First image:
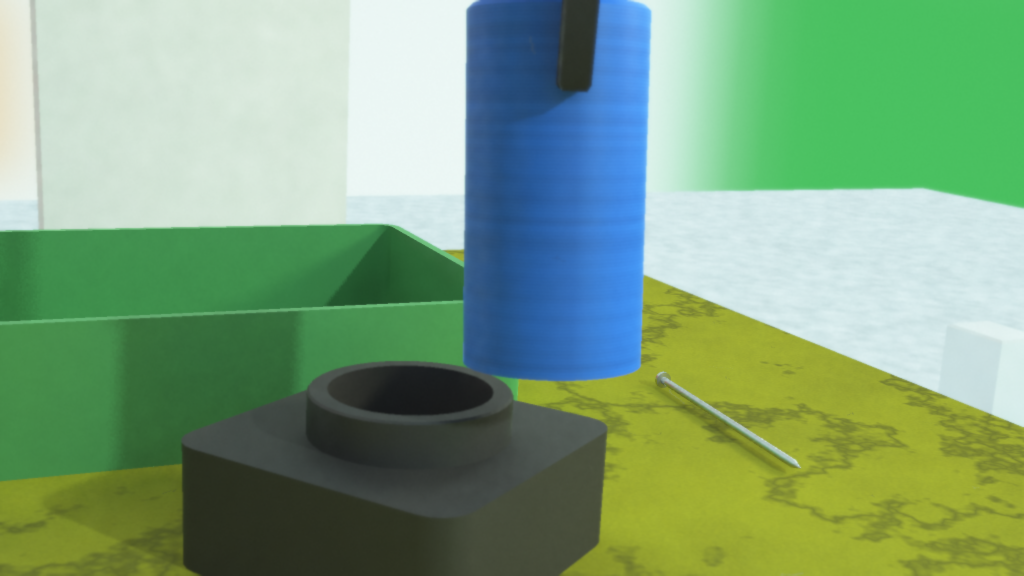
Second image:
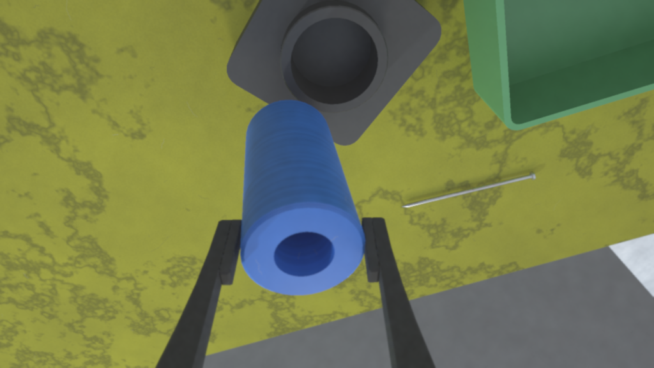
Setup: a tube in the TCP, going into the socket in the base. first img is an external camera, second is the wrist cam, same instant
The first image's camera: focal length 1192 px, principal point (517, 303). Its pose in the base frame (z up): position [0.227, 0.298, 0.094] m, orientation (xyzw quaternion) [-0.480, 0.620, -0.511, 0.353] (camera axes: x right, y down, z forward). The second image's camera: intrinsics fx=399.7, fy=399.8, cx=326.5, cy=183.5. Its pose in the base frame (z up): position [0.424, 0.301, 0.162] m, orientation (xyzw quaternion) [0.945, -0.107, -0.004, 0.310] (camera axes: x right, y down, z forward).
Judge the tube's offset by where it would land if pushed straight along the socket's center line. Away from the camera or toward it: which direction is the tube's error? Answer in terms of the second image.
Away from the camera.
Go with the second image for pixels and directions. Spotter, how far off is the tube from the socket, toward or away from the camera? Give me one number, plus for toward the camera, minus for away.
-21.9 mm
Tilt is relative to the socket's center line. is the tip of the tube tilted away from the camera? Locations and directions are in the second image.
yes
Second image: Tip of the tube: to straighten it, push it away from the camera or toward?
Toward
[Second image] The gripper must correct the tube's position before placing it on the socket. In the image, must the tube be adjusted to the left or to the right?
To the right
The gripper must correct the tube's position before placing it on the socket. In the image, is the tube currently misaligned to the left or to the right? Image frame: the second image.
To the left
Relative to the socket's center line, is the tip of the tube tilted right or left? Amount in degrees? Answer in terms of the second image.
Left, 4.9°
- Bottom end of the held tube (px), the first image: (551, 362)
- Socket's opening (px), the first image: (410, 388)
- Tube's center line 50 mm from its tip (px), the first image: (557, 49)
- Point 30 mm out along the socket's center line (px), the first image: (416, 221)
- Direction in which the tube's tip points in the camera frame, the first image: [-0.02, 0.99, 0.15]
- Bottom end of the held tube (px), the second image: (288, 139)
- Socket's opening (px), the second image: (334, 63)
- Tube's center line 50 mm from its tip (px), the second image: (301, 235)
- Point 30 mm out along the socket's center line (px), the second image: (342, 101)
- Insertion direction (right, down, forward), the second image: [-0.06, -0.59, 0.81]
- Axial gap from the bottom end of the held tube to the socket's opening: 10.3 mm
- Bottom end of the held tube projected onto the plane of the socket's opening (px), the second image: (289, 125)
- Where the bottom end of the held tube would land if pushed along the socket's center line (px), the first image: (547, 422)
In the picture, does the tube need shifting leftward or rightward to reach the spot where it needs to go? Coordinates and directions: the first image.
It needs shifting leftward.
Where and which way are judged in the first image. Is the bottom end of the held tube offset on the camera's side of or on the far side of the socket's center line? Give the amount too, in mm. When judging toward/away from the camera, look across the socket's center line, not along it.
Camera's side, 14.8 mm
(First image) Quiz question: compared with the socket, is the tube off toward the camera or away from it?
Toward it
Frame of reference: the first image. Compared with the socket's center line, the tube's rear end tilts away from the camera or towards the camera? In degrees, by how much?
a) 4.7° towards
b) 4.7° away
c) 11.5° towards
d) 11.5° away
b
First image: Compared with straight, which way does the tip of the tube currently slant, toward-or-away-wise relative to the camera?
Toward the camera
